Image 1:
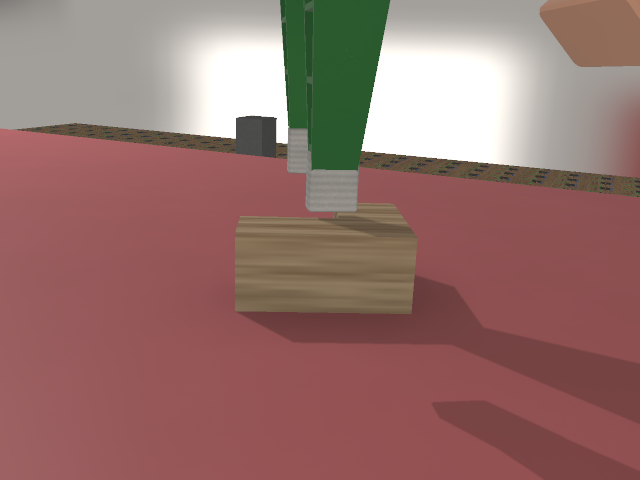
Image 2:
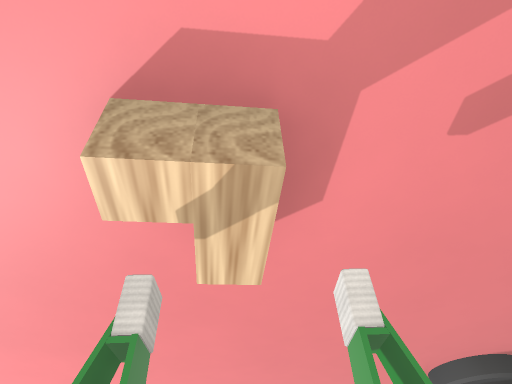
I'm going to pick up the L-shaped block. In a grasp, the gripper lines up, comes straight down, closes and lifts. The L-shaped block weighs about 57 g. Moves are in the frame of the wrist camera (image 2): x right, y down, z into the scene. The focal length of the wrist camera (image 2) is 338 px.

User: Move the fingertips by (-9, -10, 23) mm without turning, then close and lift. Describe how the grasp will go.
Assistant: It's held firmly, and lifts cleanly.
